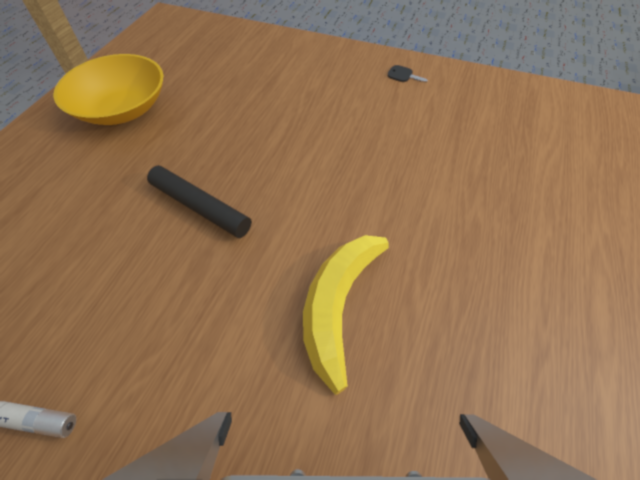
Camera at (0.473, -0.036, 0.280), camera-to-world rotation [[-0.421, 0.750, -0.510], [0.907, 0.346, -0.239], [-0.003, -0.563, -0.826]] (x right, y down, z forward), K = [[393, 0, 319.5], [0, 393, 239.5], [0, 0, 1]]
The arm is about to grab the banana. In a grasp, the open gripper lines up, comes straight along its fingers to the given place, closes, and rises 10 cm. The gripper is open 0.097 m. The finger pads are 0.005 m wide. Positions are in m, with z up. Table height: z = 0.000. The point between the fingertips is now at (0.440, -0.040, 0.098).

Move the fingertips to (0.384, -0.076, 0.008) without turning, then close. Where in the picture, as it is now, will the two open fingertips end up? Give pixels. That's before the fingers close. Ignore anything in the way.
(254, 341) and (390, 342)

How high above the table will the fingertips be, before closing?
0.008 m

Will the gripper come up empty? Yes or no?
No

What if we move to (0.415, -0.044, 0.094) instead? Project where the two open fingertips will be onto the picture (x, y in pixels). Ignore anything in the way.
(254, 363) and (460, 365)

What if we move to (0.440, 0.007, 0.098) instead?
(332, 470) and (576, 472)
